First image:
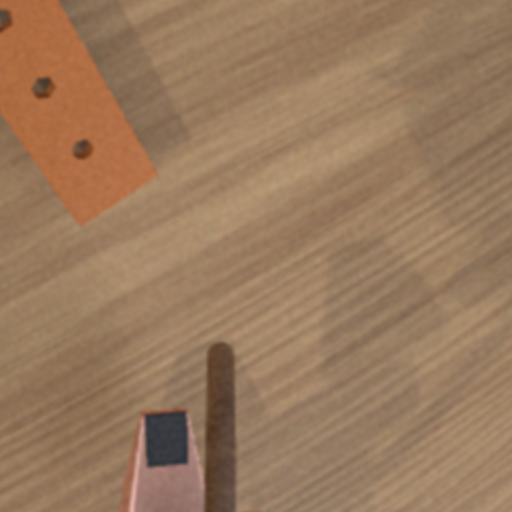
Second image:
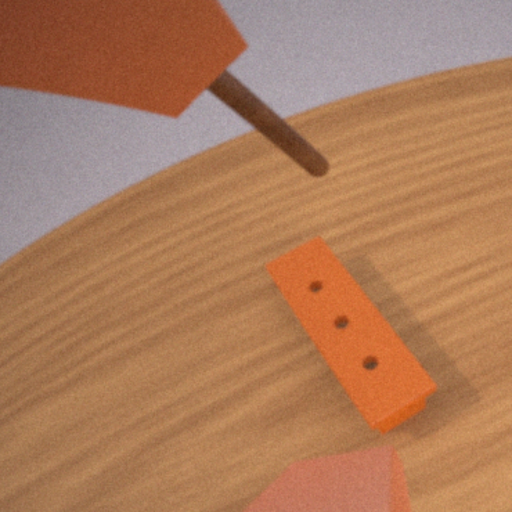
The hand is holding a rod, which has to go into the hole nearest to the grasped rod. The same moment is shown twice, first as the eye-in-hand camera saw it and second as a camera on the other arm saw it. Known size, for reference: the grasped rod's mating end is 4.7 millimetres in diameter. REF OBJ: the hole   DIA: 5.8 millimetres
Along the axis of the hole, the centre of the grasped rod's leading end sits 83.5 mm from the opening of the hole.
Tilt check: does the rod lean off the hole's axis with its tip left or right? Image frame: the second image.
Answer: Right
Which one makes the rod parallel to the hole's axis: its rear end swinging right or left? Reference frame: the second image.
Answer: Right
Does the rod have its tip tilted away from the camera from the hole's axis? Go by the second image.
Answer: Yes
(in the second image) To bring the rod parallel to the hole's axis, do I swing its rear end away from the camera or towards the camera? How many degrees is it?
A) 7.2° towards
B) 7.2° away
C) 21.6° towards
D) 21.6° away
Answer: B
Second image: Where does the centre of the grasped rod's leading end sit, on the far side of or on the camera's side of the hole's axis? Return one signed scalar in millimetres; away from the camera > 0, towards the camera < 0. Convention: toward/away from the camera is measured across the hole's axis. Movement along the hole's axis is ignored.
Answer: 0.1
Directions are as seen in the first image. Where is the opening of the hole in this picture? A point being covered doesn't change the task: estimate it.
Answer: (82, 149)
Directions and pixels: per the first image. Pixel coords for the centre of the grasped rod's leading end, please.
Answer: (220, 345)
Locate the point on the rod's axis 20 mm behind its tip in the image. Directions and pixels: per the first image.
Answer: (220, 445)
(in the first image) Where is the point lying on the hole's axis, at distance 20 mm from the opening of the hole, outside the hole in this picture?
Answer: (106, 182)
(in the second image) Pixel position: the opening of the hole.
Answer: (370, 362)
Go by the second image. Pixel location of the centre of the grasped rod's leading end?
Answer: (324, 172)
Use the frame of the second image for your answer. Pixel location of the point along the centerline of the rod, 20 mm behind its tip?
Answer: (263, 119)
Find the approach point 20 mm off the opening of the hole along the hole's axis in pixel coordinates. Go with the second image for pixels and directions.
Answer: (362, 331)
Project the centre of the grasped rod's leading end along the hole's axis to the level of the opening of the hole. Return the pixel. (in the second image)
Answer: (369, 362)
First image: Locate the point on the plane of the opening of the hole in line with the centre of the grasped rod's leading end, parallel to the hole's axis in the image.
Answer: (81, 149)
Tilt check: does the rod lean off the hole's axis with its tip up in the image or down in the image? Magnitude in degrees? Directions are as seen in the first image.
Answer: 8.7° up
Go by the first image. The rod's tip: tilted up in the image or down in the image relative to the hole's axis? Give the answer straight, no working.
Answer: Up
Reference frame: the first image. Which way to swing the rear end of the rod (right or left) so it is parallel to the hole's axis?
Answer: Right
